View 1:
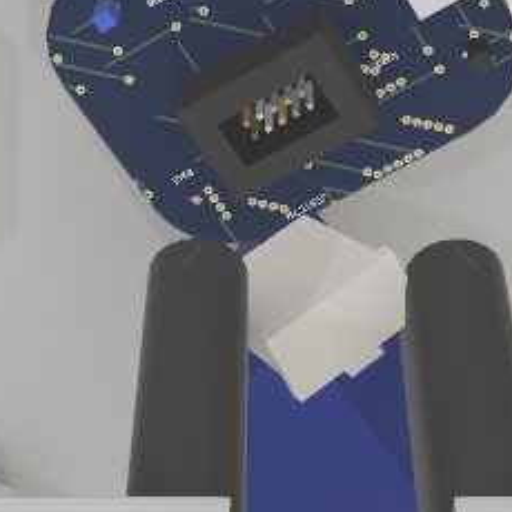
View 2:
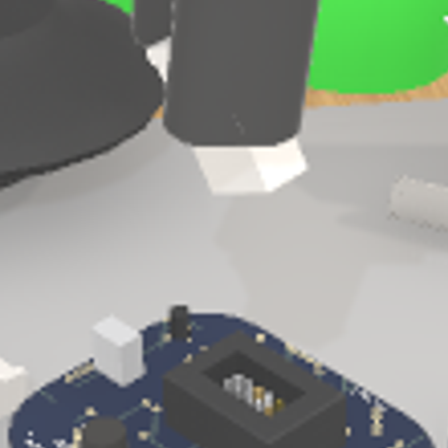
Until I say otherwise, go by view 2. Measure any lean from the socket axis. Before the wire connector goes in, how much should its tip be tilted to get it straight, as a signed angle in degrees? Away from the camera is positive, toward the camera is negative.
+18°
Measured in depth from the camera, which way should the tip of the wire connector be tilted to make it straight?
Away from the camera
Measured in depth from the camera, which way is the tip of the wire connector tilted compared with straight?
Toward the camera
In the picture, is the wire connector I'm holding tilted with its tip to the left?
No
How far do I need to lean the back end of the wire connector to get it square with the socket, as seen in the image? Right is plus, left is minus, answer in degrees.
21°
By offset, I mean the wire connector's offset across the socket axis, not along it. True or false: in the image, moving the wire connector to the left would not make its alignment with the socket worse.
True
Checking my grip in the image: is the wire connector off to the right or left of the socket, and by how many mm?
Right, 1.6 mm
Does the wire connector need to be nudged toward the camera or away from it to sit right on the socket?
Away from it
